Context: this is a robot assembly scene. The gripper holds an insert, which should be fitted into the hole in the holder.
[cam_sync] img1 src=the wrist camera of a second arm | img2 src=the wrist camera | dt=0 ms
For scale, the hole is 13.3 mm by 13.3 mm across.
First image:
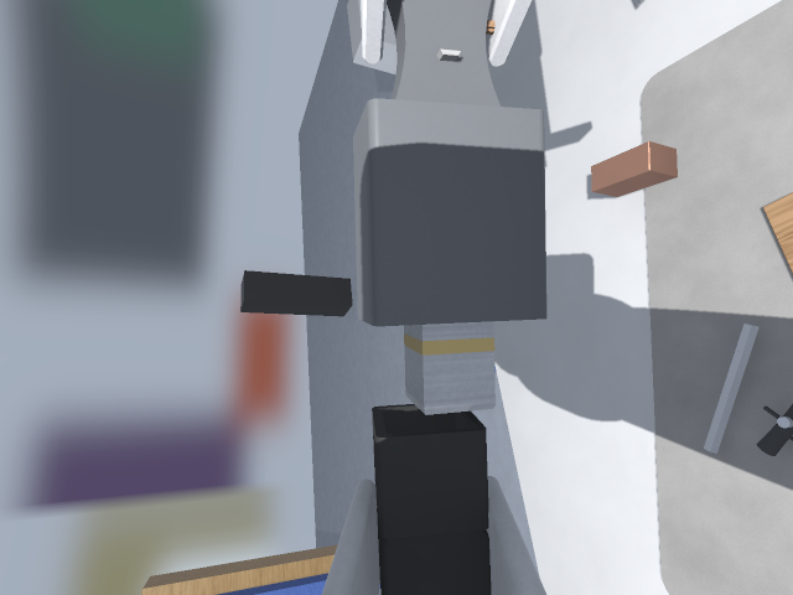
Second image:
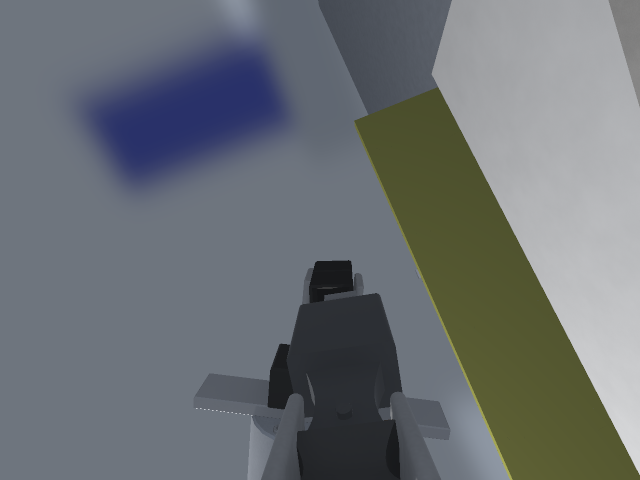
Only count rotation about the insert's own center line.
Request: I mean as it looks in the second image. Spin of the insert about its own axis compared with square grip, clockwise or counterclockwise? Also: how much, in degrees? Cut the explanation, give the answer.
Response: Counterclockwise, 7°

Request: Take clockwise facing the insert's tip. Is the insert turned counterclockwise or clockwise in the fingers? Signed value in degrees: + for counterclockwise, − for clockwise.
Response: -7
